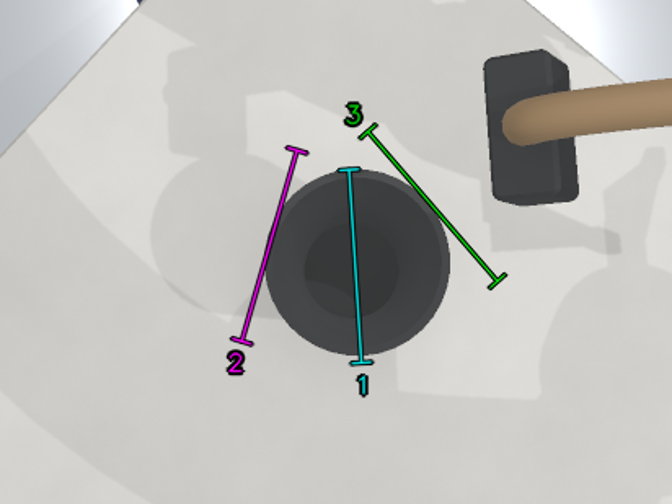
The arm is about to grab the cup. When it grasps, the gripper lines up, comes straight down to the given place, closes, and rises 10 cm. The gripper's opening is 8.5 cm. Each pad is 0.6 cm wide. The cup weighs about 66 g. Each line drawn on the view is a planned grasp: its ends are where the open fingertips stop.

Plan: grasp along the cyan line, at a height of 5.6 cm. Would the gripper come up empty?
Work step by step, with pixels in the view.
Open fingertips: [349, 169] and [361, 362]
Way in: clear.
The fingers overlap it by 4.1 cm from their tips.
Width at the pads: 6.9 cm
Once gripped, the pads press on it head-on.
Weight: about 66 g
Center of mass: [353, 266], 0.1 cm horizontally from the middle of where it's gripped
The pads can hold that.
Answer: No.
